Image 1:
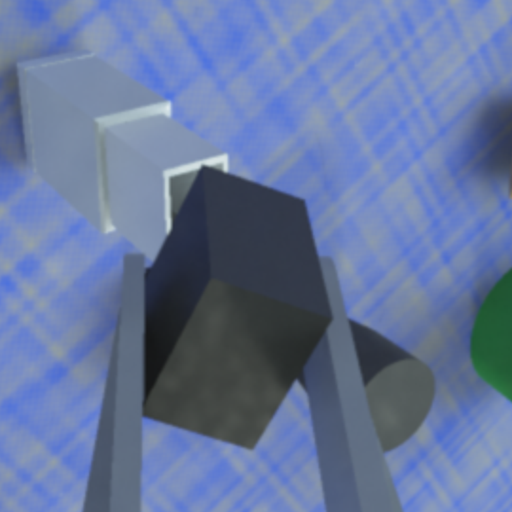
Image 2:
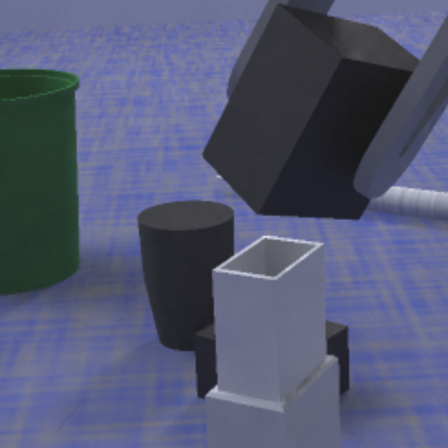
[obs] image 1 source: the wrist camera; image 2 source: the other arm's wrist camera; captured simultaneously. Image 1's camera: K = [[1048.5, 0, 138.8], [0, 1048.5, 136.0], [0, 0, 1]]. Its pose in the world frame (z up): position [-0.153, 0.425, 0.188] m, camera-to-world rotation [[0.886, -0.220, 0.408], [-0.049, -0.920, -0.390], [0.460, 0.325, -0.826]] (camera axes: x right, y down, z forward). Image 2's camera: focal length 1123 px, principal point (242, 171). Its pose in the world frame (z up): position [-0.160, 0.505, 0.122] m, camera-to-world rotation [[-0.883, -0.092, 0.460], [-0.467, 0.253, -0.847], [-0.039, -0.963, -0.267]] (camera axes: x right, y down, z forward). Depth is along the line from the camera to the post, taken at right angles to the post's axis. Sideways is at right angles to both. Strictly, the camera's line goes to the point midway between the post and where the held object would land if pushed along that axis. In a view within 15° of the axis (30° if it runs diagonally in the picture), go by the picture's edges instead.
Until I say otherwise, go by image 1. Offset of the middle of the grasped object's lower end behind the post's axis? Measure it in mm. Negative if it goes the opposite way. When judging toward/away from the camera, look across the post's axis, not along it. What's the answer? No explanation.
-3.7
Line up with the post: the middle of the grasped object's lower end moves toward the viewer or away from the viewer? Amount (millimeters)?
3.7 mm away
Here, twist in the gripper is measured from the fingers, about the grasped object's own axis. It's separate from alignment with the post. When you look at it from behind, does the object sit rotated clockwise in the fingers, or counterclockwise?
clockwise
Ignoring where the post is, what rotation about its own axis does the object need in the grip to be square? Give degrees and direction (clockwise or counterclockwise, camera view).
21° counterclockwise
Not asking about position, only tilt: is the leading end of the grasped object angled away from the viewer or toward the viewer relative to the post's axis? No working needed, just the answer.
Away
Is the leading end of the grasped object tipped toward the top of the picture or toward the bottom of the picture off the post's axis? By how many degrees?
24 degrees up
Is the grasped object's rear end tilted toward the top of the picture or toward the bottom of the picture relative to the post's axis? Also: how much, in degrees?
24 degrees down
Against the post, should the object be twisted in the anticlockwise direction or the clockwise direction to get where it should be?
anticlockwise
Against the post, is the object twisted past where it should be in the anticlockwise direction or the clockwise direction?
clockwise
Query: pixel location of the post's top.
(198, 215)
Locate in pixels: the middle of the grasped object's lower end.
(220, 243)
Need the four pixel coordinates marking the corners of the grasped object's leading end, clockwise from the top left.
(201, 162), (304, 198), (238, 318), (140, 286)
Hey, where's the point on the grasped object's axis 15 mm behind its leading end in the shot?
(226, 306)
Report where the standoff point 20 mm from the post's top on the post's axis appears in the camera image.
(268, 269)
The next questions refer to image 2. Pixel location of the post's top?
(269, 256)
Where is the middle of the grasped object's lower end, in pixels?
(281, 189)
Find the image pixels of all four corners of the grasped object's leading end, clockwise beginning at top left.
(200, 156), (301, 166), (358, 221), (257, 216)
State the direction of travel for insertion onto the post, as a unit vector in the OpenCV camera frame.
[0.04, 0.96, 0.27]
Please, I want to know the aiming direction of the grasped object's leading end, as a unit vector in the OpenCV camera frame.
[-0.43, 0.82, 0.37]
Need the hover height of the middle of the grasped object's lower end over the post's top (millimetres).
12.6
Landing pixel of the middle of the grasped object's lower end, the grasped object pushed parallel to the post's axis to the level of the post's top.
(283, 262)
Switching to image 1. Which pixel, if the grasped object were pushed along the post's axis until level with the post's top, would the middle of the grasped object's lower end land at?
(178, 210)
